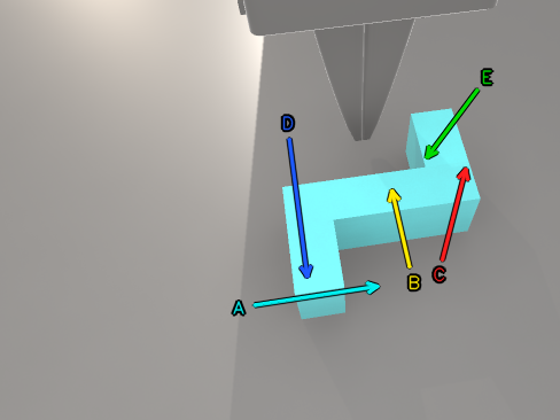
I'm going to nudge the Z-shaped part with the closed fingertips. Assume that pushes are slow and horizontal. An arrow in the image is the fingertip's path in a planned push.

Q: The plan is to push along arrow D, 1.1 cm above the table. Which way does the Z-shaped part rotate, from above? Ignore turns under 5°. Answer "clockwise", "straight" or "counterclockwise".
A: counterclockwise
